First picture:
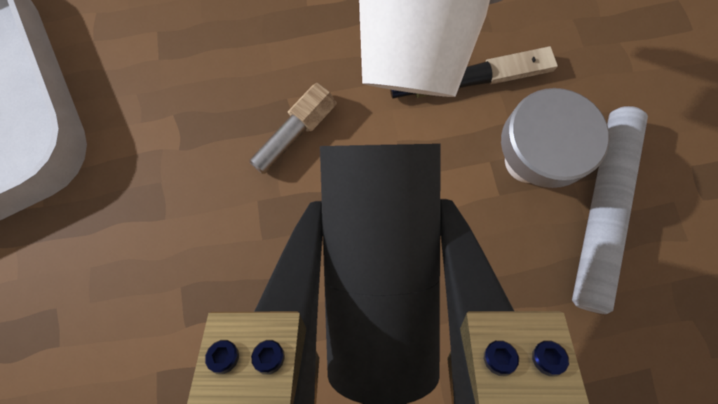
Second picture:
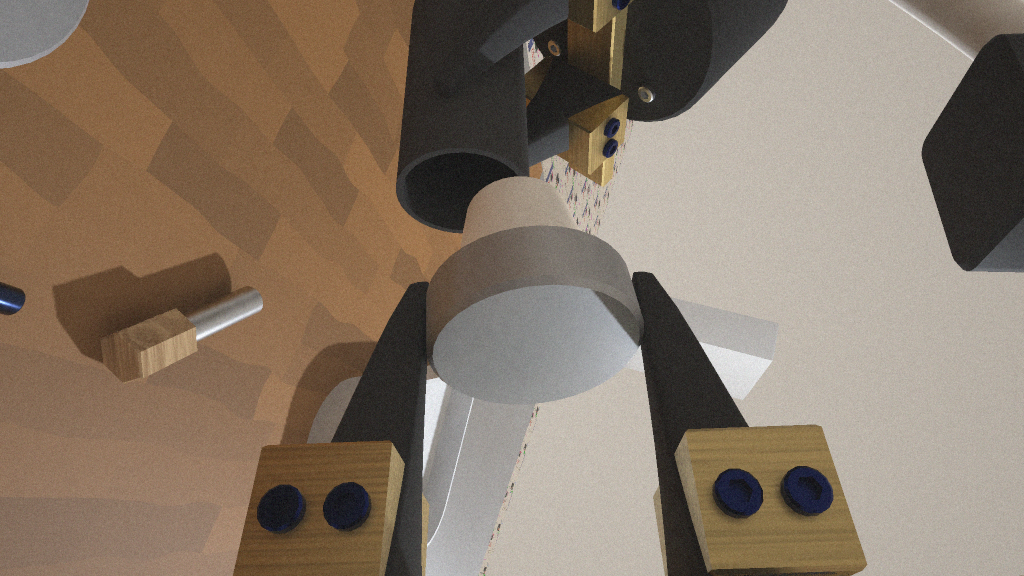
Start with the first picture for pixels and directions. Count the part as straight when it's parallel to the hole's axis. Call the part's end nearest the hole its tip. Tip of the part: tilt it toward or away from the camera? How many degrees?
Toward, 5°
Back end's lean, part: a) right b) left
a
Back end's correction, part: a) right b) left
b
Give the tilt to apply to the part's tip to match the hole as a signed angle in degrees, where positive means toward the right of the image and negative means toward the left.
+10°
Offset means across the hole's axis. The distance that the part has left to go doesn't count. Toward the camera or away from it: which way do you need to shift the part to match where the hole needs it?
Away
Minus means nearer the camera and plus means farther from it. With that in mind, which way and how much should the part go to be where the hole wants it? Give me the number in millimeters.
+12 mm
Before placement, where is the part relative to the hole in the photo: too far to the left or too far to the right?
It's too far to the right.
